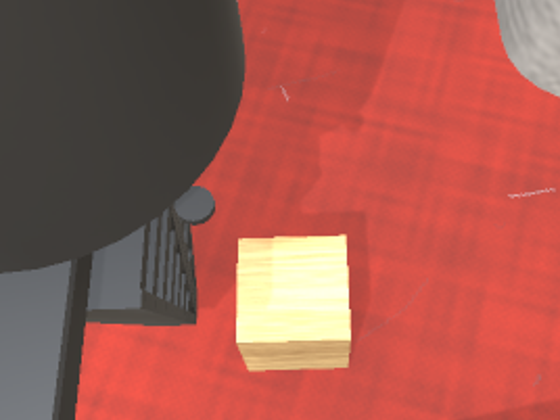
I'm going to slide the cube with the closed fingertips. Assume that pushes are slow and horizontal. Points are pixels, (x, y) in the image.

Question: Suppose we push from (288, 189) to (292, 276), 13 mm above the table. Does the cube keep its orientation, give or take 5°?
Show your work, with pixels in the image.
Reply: In the image, it goes mostly down.
The center of mass is at (295, 306).
The push's line passes through the center of mass.
Pushing down, through the center of mass, slides it with almost no turn.
Answer: Yes.
